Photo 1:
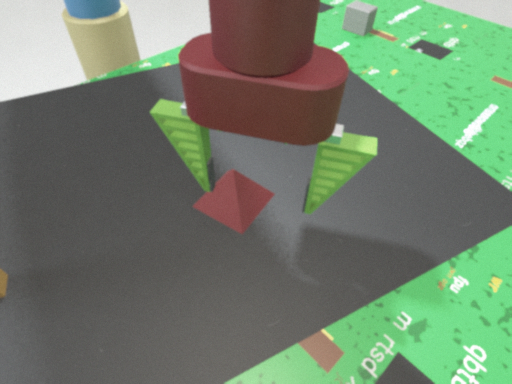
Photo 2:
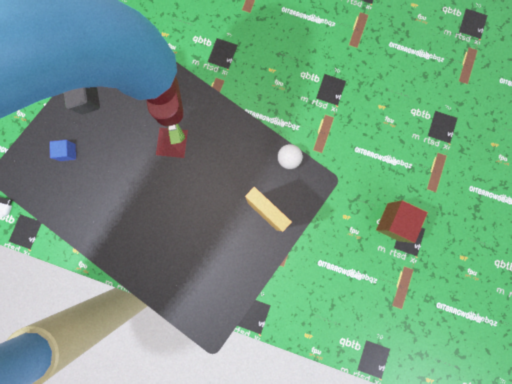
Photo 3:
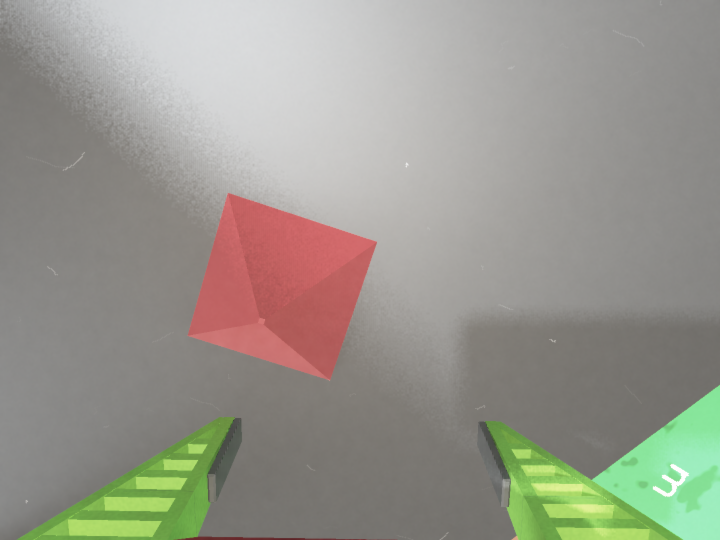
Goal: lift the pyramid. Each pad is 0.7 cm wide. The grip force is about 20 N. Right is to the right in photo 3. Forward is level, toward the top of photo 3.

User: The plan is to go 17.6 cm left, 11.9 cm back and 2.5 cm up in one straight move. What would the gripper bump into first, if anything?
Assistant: The tall plastic block
